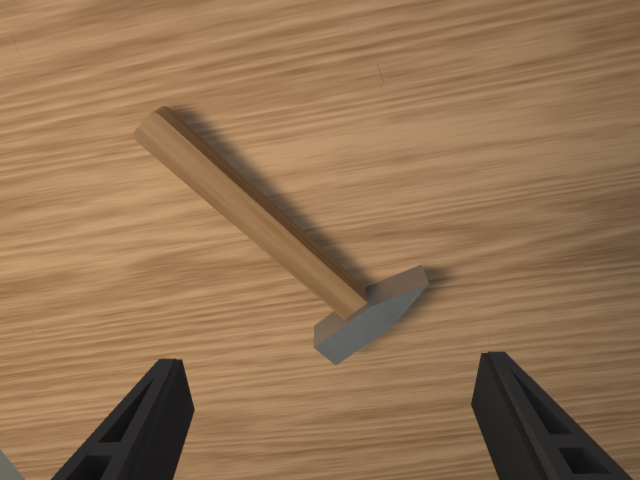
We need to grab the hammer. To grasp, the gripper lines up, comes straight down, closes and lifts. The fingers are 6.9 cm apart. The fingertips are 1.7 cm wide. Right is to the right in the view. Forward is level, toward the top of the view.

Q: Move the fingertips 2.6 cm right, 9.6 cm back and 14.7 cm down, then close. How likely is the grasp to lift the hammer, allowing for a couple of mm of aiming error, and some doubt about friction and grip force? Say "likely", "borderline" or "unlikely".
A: likely
